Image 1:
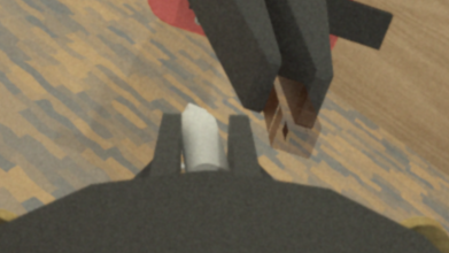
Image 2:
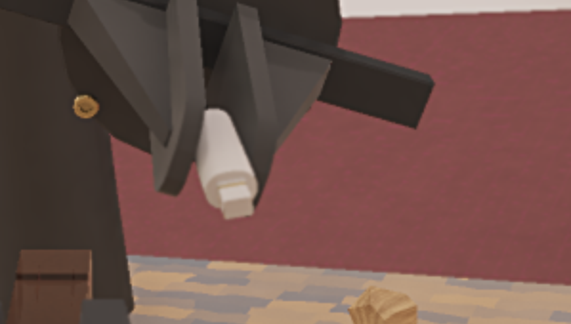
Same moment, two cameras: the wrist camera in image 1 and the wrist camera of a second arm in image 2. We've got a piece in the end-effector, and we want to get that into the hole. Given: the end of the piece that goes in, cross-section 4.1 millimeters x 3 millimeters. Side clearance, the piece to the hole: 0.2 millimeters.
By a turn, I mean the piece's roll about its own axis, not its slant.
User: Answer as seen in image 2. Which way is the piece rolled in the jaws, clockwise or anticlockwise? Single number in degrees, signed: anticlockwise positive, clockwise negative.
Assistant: 25
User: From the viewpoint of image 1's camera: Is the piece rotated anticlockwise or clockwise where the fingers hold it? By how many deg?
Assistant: clockwise, 25°
